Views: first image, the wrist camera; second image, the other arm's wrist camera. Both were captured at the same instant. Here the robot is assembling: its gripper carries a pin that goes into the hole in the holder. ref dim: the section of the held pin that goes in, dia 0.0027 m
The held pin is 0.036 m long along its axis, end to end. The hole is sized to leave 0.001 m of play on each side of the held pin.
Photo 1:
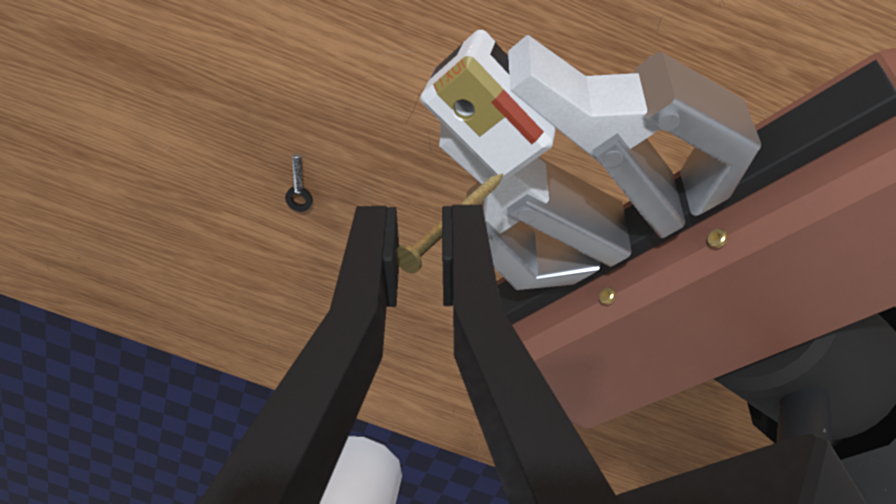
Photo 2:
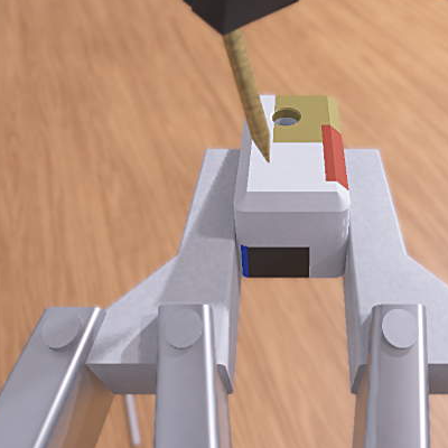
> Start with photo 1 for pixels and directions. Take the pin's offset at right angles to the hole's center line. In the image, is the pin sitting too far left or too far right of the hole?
Right

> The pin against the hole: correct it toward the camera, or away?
toward the camera

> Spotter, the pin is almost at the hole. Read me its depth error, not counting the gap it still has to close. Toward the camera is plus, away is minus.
-10 mm

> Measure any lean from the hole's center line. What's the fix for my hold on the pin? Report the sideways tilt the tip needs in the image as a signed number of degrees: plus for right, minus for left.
-21°

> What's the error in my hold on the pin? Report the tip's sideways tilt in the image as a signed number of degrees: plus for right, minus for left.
21°
